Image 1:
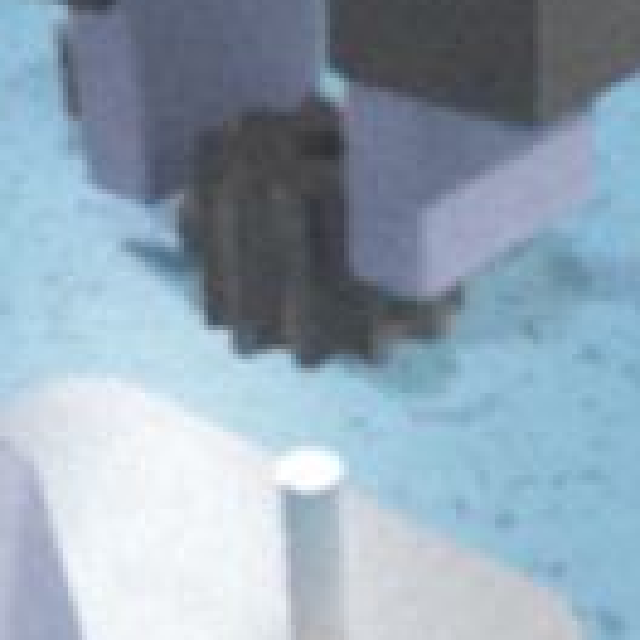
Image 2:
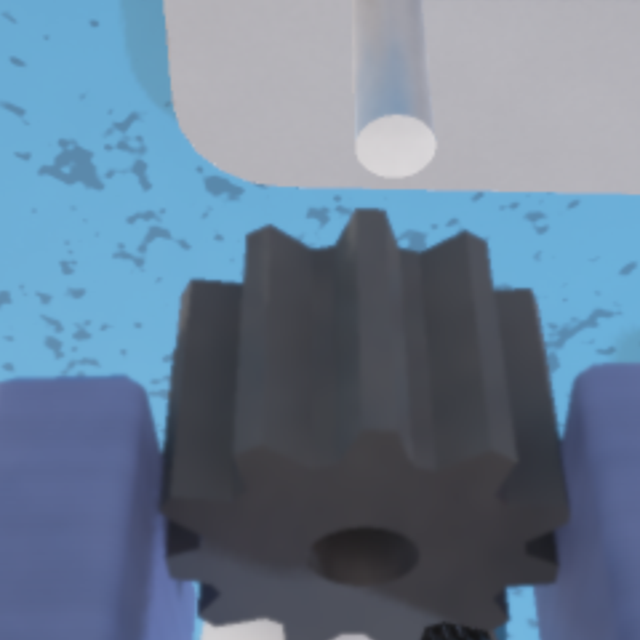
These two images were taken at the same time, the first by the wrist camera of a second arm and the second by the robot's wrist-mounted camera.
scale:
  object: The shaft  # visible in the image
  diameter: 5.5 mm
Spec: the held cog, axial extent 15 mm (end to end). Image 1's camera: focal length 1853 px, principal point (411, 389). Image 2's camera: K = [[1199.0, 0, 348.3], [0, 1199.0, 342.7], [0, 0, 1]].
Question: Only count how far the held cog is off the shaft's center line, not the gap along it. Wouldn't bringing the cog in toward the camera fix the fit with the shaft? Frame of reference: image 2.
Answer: Yes
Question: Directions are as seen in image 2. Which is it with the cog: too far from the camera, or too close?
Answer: Too far from the camera, 1.0 mm.
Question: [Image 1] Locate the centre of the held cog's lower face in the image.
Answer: (334, 307)
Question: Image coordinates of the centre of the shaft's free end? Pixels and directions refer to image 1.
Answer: (308, 469)
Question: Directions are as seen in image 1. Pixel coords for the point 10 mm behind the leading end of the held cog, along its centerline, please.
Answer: (328, 199)
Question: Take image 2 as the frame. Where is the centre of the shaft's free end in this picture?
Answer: (395, 147)
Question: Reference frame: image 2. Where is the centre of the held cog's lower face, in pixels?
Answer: (356, 344)
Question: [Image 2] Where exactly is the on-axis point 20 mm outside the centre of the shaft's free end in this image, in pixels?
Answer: (409, 371)
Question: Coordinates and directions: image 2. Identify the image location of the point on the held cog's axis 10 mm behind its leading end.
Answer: (360, 481)
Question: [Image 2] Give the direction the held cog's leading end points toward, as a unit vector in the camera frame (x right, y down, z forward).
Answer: [-0.02, -0.75, 0.66]
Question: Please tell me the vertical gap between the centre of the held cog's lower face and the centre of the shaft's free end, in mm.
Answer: 16.9 mm
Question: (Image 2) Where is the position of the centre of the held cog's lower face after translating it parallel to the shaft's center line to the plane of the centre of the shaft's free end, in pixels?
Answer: (352, 160)
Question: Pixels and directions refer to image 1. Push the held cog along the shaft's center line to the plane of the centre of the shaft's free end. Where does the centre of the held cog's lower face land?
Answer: (342, 475)
